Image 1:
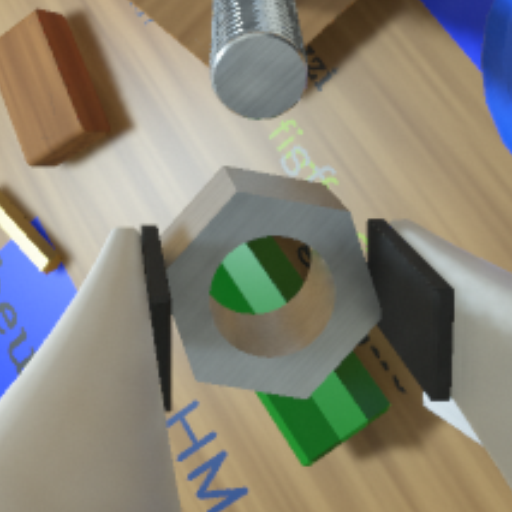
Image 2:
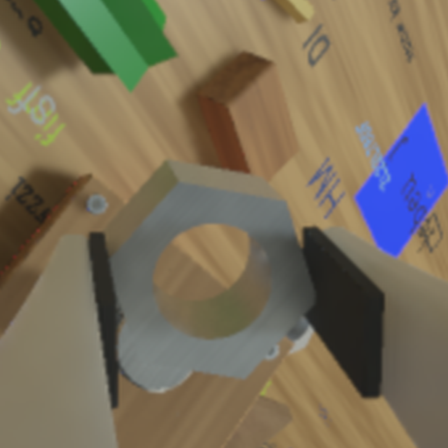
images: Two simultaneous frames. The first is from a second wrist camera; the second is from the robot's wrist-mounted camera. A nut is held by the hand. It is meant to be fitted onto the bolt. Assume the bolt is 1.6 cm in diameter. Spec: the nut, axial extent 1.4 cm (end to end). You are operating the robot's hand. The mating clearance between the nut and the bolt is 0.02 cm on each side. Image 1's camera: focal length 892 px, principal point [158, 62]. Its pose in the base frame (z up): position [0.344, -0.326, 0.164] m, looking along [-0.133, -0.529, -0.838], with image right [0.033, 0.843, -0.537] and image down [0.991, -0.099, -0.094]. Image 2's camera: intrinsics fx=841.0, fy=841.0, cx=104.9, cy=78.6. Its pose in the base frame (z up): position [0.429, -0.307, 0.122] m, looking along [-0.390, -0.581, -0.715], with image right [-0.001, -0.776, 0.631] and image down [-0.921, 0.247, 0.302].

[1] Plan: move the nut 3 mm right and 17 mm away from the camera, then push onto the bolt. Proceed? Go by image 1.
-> No. That move goes the wrong way. Tilt the nut's tail end 9° left and 16° away from the camera, pivoting on its leading end. Shift the nut 3 mm right and 17 mm toward the camera. Then slide it straight on.
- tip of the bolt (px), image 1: [259, 78]
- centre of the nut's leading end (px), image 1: [254, 259]
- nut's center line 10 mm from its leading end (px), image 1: [267, 286]
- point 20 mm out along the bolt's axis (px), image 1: [264, 139]
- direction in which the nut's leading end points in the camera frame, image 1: [-0.06, -0.13, 0.99]
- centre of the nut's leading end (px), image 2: [195, 248]
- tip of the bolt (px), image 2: [158, 346]
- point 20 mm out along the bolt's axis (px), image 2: [190, 366]
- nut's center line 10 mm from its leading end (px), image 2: [207, 272]
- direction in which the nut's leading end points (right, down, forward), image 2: [-0.06, -0.13, 0.99]
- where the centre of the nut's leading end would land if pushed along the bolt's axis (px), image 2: [158, 243]
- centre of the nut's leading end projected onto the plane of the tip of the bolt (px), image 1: [250, 173]
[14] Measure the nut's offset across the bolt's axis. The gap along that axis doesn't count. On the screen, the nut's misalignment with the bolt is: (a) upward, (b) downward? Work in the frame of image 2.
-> (a) upward
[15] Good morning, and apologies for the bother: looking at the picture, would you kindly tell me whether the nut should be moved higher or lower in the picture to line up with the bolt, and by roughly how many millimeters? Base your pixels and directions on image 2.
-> Lower, by 18 mm
